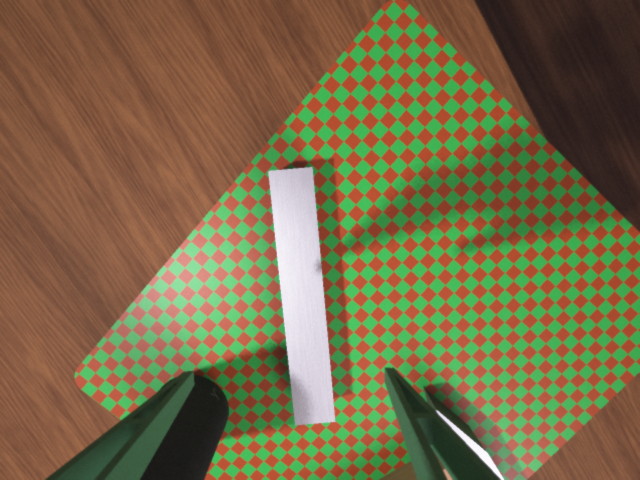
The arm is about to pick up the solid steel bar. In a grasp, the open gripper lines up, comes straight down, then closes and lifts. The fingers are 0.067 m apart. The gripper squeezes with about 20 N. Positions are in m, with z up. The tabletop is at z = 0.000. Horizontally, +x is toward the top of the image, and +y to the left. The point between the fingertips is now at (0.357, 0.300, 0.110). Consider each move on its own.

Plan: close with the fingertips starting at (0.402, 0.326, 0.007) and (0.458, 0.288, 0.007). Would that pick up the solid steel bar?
No.

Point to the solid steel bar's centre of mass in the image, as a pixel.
(304, 296)

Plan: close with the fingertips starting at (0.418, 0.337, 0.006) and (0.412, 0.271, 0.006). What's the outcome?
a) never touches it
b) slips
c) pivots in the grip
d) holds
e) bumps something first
c

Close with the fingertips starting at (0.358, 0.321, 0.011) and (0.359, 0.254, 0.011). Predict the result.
It's held firmly, and lifts cleanly.

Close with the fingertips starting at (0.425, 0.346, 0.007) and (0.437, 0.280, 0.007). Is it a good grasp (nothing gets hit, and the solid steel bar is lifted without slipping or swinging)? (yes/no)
no

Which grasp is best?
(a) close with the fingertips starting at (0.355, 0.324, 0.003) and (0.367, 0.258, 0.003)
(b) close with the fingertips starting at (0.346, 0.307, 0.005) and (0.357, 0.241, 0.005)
(a)

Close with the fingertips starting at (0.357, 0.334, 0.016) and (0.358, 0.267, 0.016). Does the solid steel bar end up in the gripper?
Yes
